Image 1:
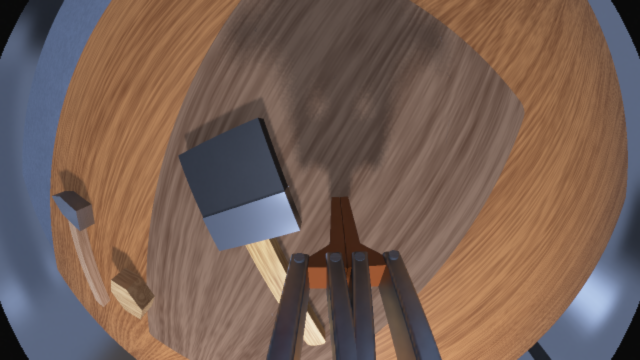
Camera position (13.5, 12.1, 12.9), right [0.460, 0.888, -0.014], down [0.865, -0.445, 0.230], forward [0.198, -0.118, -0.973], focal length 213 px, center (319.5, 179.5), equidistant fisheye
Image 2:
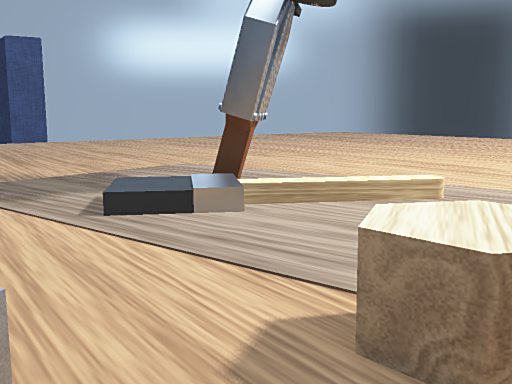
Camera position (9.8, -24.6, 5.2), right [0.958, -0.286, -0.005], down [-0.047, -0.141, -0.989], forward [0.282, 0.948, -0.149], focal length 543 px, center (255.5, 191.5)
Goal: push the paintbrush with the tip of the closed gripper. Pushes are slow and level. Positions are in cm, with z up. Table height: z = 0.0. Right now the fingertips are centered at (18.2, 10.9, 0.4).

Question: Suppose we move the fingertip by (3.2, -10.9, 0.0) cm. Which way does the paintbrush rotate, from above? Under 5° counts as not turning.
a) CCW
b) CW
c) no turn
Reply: b

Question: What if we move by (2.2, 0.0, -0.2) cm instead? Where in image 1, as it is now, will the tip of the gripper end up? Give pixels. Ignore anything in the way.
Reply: (353, 234)

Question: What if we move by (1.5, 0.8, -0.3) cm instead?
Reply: (360, 220)

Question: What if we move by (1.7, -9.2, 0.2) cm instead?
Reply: (240, 275)
